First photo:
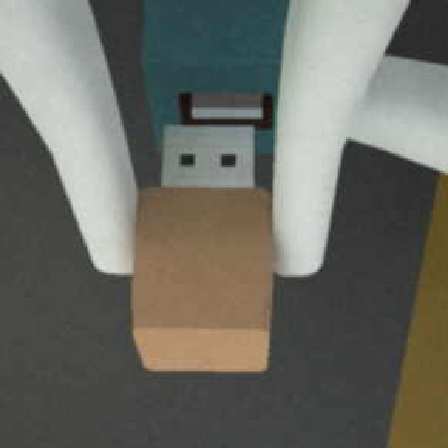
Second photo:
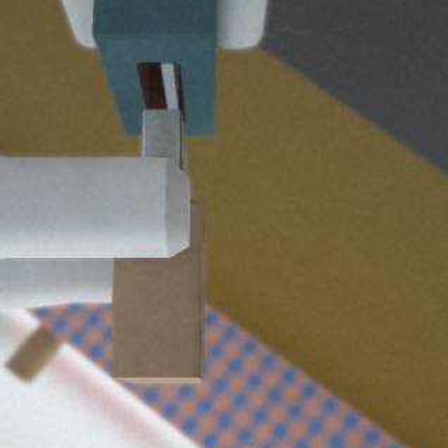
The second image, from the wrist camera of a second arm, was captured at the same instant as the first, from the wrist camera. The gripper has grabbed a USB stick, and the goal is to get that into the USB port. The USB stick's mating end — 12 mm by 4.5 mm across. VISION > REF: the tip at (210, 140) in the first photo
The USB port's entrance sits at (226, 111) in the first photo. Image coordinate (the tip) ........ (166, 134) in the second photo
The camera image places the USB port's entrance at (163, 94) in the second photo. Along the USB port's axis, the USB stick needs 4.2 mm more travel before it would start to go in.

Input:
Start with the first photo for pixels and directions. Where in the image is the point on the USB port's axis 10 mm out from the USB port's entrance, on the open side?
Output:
(224, 173)

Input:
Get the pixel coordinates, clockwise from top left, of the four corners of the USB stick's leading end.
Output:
(163, 123), (255, 124), (255, 155), (168, 154)

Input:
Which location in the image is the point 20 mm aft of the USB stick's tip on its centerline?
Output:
(205, 270)

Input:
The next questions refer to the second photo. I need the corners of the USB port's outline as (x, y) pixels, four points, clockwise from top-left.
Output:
(135, 62), (180, 62), (185, 121), (149, 121)

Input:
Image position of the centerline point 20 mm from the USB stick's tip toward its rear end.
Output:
(164, 287)

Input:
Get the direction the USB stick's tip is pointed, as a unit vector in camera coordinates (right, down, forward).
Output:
[0.00, -0.99, 0.17]

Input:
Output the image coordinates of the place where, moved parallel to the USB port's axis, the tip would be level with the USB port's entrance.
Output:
(167, 104)

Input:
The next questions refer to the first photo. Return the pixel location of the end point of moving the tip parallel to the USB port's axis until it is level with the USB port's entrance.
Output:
(211, 114)

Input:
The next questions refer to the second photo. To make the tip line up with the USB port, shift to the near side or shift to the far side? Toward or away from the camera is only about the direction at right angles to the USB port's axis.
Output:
near side

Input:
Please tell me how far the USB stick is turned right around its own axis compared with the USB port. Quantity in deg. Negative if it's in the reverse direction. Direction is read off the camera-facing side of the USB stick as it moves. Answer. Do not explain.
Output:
0

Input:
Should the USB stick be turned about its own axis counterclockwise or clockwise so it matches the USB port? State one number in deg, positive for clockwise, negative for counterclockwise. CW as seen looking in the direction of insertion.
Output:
0

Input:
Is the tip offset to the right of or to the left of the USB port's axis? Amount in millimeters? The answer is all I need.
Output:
1 mm right

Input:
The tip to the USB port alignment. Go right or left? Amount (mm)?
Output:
1 mm left

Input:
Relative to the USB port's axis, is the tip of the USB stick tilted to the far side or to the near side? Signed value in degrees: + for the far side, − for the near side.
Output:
0

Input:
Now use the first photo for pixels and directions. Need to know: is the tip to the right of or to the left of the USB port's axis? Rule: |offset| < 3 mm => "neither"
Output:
neither

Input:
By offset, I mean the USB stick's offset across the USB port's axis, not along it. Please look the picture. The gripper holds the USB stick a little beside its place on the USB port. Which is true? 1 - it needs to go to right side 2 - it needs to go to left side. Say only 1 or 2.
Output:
1
